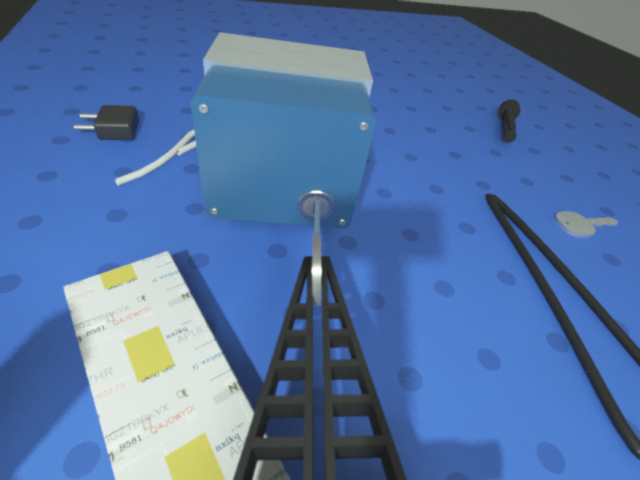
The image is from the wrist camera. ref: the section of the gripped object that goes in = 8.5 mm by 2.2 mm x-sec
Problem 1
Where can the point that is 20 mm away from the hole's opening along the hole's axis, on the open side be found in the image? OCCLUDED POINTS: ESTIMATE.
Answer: (316, 232)
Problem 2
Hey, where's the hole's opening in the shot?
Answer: (315, 207)
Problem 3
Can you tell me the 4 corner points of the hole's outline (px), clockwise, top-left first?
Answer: (314, 200), (319, 201), (317, 213), (312, 213)
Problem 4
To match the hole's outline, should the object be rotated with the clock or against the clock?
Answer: with
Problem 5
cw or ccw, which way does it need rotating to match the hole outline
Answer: cw
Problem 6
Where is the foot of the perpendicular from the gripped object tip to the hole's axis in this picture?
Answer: (316, 223)
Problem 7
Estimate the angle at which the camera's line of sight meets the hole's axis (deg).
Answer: 40°
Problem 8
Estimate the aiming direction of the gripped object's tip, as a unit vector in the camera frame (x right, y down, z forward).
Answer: [0.00, -0.69, 0.73]
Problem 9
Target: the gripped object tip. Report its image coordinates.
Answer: (317, 203)
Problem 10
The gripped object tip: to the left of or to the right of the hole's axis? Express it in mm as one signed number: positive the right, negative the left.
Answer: +0.6
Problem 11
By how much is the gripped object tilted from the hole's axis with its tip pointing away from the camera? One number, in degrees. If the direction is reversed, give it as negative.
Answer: +2
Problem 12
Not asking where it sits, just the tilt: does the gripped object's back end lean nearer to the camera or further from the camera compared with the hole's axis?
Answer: Nearer
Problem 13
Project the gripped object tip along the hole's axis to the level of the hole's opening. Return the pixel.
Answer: (316, 187)
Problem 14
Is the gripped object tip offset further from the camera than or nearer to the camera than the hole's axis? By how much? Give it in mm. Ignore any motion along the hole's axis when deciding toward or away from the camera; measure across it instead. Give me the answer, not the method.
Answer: Nearer, 13.5 mm
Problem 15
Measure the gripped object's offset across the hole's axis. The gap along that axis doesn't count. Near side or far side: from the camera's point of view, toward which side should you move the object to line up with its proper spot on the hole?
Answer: Far side
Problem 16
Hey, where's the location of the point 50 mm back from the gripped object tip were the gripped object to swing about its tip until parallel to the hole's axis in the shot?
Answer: (318, 282)
